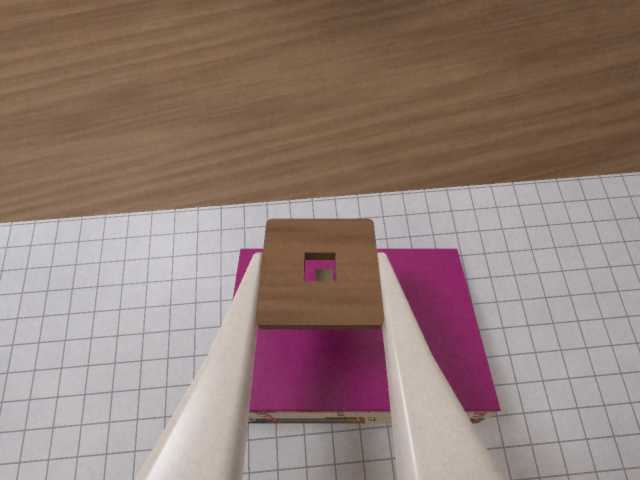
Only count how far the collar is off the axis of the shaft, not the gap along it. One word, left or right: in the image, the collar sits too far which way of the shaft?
left

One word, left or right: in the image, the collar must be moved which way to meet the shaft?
right

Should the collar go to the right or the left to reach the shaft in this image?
The right
